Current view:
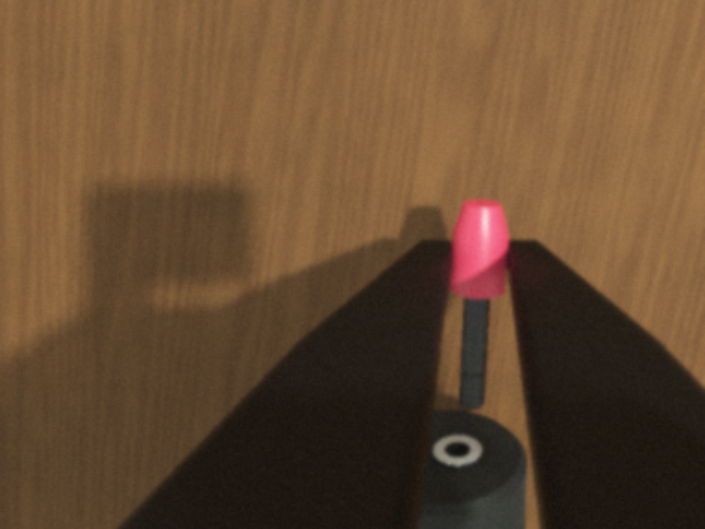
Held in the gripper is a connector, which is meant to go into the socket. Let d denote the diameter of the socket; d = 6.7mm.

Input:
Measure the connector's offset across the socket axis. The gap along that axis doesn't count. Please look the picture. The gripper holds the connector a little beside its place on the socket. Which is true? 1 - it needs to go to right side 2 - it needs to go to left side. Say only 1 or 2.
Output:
2
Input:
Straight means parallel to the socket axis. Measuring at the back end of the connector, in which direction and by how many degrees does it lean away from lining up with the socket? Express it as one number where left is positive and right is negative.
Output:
-2.2°
